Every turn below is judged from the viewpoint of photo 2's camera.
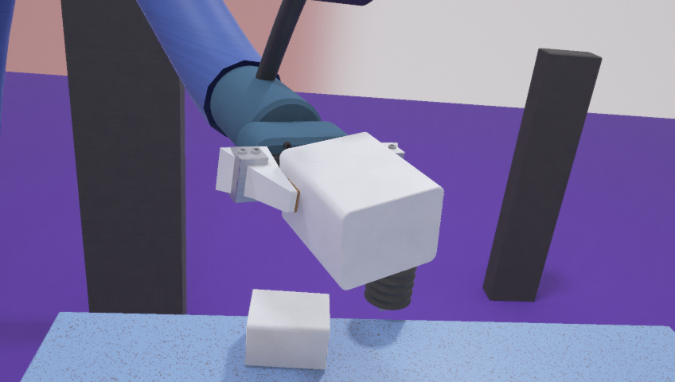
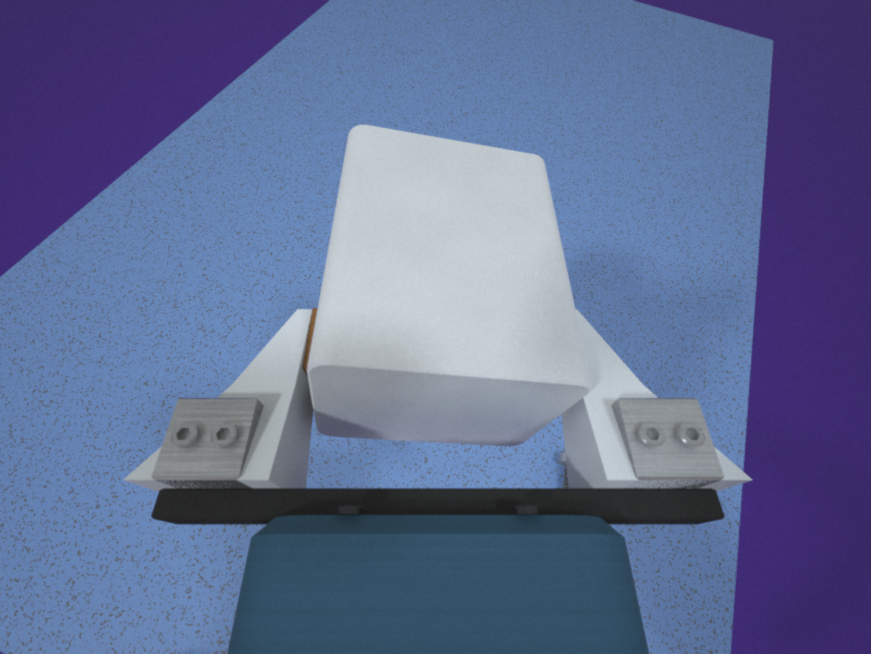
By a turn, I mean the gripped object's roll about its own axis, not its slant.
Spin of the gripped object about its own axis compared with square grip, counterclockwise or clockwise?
Clockwise

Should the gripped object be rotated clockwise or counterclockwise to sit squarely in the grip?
Counterclockwise
